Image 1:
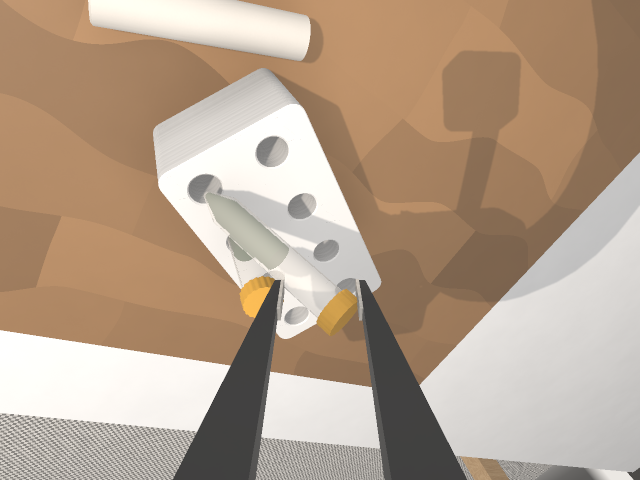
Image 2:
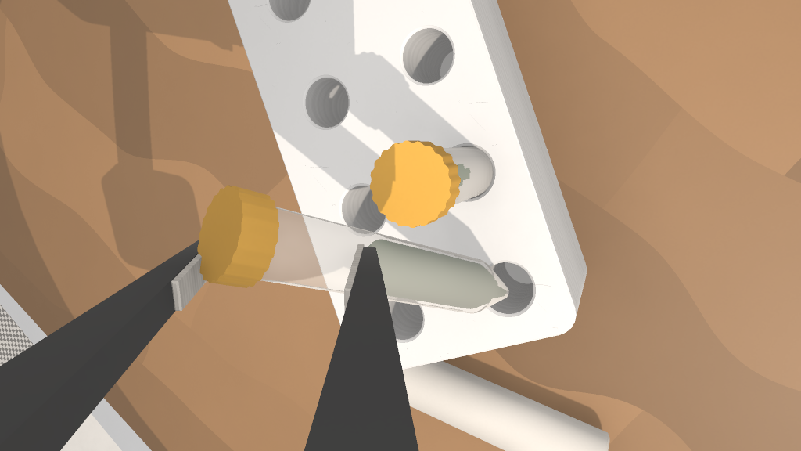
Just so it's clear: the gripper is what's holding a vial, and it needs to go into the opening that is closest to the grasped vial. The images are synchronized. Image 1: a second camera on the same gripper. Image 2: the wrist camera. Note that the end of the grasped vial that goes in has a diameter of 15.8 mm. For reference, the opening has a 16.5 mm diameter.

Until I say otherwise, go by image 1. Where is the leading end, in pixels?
x=206, y=194

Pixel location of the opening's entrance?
x=205, y=190

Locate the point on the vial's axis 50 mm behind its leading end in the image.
x=277, y=257

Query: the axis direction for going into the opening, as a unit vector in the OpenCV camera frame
[-0.33, -0.57, 0.75]

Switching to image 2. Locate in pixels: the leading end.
x=503, y=292

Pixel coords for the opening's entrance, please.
x=506, y=288

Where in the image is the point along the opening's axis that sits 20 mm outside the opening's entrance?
x=492, y=306

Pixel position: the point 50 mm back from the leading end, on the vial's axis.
x=378, y=266

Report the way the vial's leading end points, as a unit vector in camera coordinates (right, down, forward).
[0.74, 0.21, 0.64]

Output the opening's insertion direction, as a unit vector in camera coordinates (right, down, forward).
[0.36, -0.14, 0.92]

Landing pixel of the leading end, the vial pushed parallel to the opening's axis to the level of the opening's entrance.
x=506, y=288

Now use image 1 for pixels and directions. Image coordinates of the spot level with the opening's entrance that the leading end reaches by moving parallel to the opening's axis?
x=205, y=190

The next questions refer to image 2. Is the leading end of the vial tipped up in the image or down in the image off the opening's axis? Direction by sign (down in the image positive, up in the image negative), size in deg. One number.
17

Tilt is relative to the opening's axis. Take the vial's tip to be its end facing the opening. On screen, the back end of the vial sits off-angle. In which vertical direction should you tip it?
Down

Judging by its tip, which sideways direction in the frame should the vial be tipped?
Left

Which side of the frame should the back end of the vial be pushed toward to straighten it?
Right
